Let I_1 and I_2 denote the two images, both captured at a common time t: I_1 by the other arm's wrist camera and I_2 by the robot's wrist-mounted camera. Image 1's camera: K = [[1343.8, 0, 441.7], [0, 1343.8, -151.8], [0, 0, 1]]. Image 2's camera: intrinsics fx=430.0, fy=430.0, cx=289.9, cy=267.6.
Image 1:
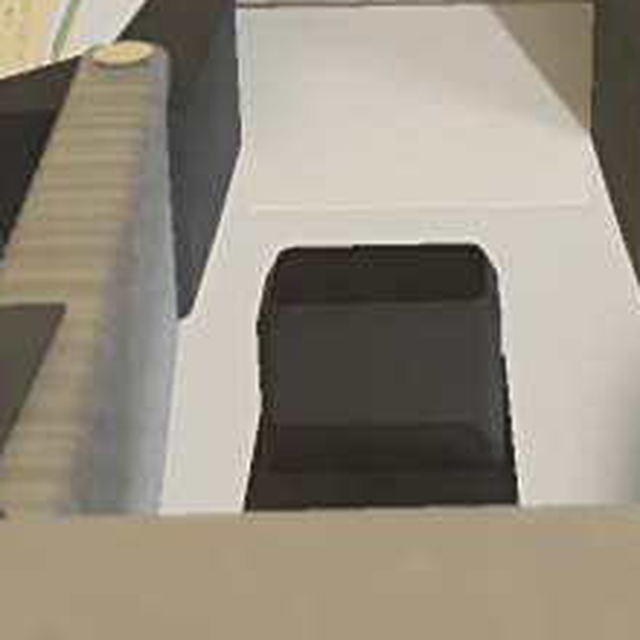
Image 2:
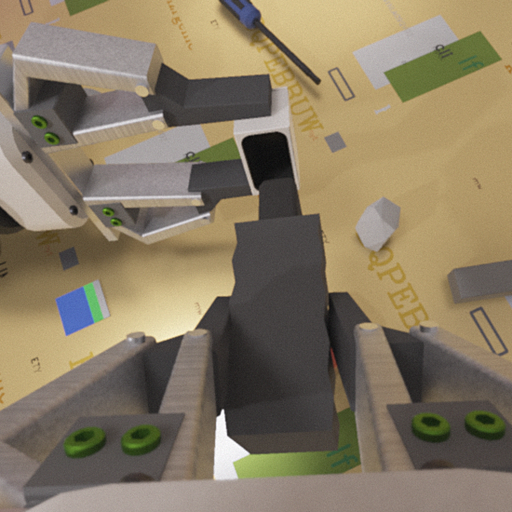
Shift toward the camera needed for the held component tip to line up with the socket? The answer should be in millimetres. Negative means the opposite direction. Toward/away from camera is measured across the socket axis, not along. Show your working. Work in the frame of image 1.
Image 1: tip at (379, 272), socket at (416, 159)
Image 2: tip at (282, 200), socket at (269, 164)
Let g be the gap along the axis, d the offset away from image 1's camera, and s the offset to the right in image 1
s ≈ -4.5 mm
In image 1 it looks 13.0 mm out along the axis: 0.89 g - 0.47 d - 0.01 s = 13.0
In image 2 it looks 5.0 mm across the axis (right is positive): 0.99 d - 0.14 s = 5.0
Solving: g = 16.9 mm, d = 4.4 mm
Answer: 4.4
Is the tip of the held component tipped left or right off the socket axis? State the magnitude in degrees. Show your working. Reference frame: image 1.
Tip at (379, 272)
30 mm back along its center line: (386, 490)
If it were straight, that would be at (384, 487)
The difference has a component of 1.7 px right
At about 8.1 px/mm, that's 1.7 / 8.1 = 0.2 mm
Its back end leans asin(0.2 / 30) = 0° that way
Answer: 0 degrees
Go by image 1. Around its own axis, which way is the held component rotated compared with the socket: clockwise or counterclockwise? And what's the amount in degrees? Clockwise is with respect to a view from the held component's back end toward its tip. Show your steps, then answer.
Across its tip, its midline runs from (273, 274) to (485, 270)
Matched to the socket, that would run from (273, 275) to (485, 269)
So it's rolled about 1° counterclockwise
Answer: counterclockwise, 1 degree
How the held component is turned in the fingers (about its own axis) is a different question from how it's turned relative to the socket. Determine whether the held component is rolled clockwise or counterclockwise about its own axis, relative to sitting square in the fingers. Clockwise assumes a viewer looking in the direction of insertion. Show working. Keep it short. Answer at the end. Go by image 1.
Across its tip, its midline runs from (273, 274) to (485, 270)
Square in the fingers, that would run from (273, 283) to (483, 262)
So it's rolled about 8° counterclockwise
Answer: counterclockwise
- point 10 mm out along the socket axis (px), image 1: (418, 239)
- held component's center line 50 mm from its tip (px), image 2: (284, 312)
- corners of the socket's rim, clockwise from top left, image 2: (240, 137), (284, 131), (295, 187), (256, 192)
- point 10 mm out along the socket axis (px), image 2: (270, 181)
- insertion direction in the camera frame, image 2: [-0.04, -0.84, 0.54]
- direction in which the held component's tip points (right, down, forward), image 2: [-0.02, -0.84, 0.54]
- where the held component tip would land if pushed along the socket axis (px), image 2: (281, 170)
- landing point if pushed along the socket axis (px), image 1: (376, 142)
